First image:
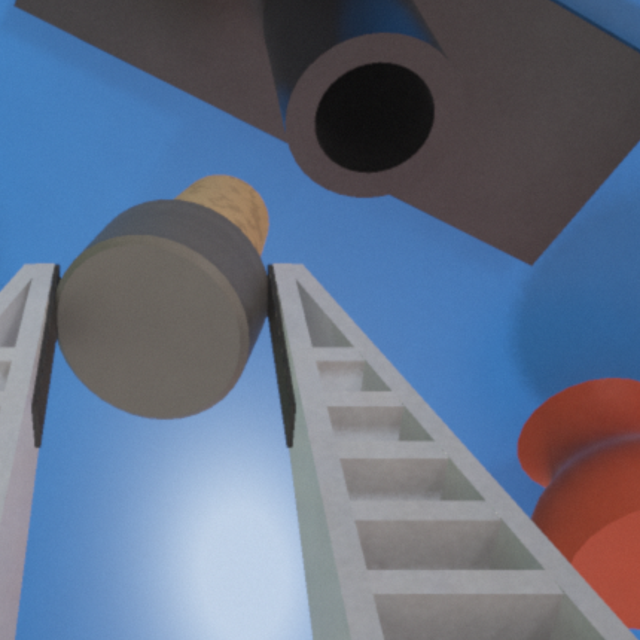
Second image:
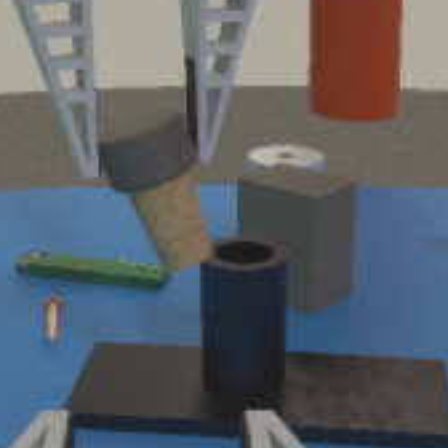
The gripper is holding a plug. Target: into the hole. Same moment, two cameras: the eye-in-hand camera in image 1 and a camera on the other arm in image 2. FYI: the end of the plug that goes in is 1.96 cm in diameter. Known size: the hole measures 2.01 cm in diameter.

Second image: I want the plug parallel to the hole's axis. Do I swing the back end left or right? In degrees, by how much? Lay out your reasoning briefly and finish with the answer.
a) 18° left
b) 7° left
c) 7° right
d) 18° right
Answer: Leading end at (187, 259)
30 mm back along its center line: (153, 170)
If it were straight, that would be at (184, 166)
The difference has a component of 31.3 px left
At about 3.36 px/mm, that's 31.3 / 3.36 = 9.3 mm
Its back end leans asin(9.3 / 30) = 18° that way, so its leading end points right
So: d

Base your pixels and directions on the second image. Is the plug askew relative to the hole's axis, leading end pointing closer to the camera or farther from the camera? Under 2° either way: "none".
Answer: closer

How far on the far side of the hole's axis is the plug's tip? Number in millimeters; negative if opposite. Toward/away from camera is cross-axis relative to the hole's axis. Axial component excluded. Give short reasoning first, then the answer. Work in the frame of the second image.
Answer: The second image: leading end at (187, 259), hole at (243, 252)
The first image: leading end at (222, 220), hole at (374, 119)
Let g be the gap along the axis, d the offset away from the second image's camera, and s the offset to the right in the second image
s ≈ -18.2 mm
In the second image it looks -2.1 mm out along the axis: 0.93 g + 0.38 d + 0.01 s = -2.1
In the first image it looks 5.7 mm out along the axis: 0.45 g - 0.61 d + 0.65 s = 5.7
Solving: g = 7.4 mm, d = -23.3 mm
So: -23.3
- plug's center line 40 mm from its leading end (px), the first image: (156, 319)
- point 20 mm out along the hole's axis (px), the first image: (396, 174)
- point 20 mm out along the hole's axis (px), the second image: (243, 195)
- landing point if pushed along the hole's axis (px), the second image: (187, 281)
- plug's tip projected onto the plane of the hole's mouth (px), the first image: (220, 199)
